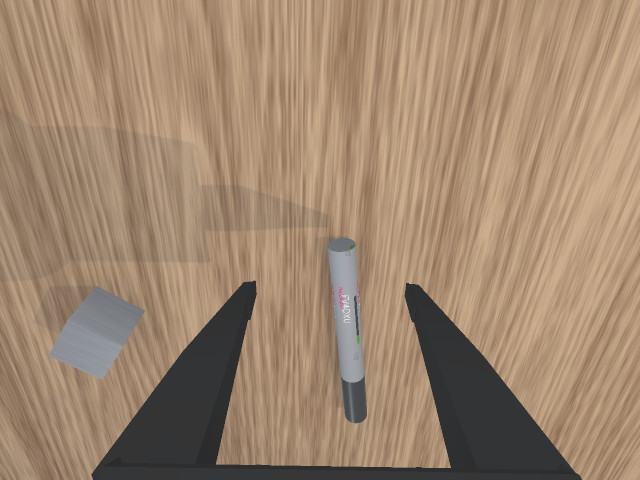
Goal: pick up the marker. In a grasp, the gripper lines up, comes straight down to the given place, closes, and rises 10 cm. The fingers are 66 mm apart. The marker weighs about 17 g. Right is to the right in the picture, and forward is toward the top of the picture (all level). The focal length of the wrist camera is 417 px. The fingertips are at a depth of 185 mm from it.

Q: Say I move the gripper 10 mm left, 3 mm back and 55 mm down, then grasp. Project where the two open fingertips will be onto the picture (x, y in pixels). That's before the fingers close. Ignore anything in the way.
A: (253, 235) and (370, 237)

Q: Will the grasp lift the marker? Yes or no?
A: No
